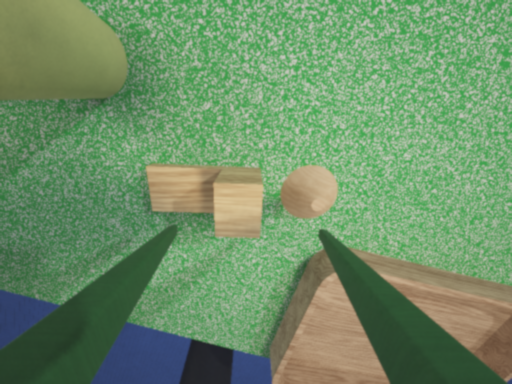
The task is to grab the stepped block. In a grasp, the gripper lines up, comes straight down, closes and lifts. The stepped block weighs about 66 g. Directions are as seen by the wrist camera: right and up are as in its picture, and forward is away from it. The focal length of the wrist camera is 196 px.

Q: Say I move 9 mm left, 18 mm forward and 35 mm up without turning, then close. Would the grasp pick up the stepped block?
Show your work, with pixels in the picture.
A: Open fingertips: (176, 180) and (300, 185)
Their height above the table: 31 mm
Way in: clear.
The fingers overlap it by 21 mm from their tips.
Width at the pads: 33 mm
Once gripped, the pads press on it head-on.
Weight: about 66 g
Center of mass: (222, 195), 22 mm horizontally from the middle of where it's gripped
The pads can hold that.
Answer: Yes
